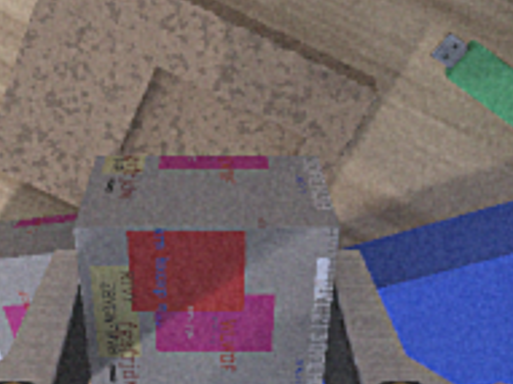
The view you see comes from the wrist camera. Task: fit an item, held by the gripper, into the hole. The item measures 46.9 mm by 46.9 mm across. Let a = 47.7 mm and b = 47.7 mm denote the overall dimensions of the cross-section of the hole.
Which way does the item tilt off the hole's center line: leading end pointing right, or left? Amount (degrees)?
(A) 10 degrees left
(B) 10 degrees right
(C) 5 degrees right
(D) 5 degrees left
A
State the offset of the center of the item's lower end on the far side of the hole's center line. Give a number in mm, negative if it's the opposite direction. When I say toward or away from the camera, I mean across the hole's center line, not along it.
-5.6
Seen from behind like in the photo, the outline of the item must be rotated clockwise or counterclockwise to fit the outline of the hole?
clockwise
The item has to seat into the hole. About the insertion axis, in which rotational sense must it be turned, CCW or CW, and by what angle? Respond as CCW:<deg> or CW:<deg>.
CW:24
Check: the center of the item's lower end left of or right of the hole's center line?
right
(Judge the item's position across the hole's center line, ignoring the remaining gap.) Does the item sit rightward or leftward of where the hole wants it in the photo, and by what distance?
Rightward, 8.6 mm
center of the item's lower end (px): (206, 244)
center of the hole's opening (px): (198, 169)
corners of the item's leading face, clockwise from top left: (96, 154), (317, 154), (302, 321), (111, 321)
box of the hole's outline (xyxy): [98, 65, 307, 263]
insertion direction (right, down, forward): [0.16, -0.34, 0.93]
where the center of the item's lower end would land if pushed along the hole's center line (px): (230, 162)
